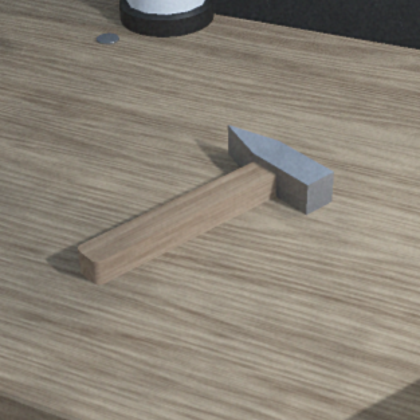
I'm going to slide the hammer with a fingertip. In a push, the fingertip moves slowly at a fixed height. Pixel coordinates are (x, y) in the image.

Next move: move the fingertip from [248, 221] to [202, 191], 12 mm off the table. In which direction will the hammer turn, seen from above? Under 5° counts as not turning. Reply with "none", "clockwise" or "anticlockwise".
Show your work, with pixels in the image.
In the image, it goes mostly left.
The center of mass is at [272, 175].
The push's line passes below the center of mass.
Pushing left, below the center of mass, turns it clockwise.
Answer: clockwise
